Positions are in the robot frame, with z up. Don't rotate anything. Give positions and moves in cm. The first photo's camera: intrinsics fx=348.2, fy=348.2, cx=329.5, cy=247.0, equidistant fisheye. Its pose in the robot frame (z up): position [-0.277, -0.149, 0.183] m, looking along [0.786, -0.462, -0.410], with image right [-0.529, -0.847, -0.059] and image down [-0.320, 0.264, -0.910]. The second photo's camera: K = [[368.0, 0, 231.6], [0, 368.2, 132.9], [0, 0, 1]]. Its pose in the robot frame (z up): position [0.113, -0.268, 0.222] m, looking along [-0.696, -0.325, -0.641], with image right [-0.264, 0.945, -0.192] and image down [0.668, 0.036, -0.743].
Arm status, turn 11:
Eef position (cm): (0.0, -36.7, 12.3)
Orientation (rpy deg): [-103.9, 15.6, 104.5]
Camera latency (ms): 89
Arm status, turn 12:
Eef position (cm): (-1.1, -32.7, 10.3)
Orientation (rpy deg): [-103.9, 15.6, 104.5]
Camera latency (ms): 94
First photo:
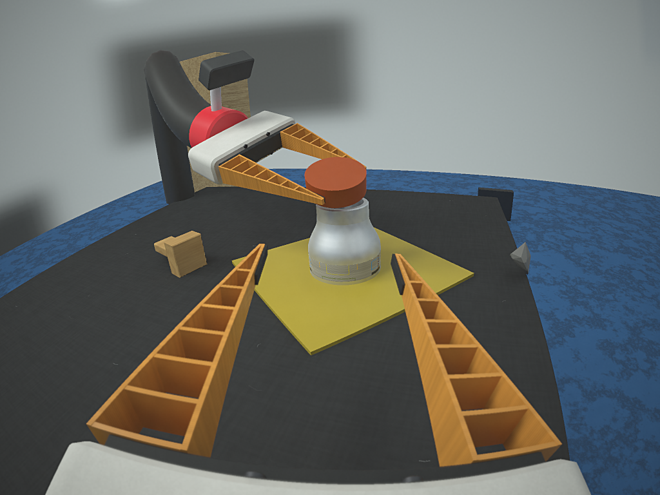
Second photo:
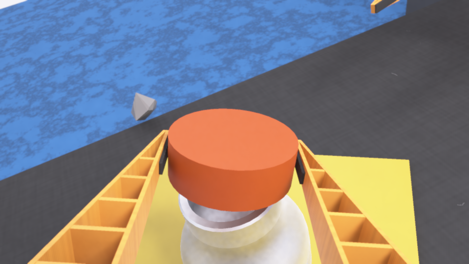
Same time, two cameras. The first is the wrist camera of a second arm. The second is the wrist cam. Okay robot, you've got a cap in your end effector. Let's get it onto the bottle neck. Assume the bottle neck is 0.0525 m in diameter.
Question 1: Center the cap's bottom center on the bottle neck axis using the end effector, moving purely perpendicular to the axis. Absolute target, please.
(-1.3, -33.2, 10.3)
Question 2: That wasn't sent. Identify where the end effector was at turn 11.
(0.0, -36.7, 12.3)
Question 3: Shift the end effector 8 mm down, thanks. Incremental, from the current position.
(0.0, 0.0, -0.8)
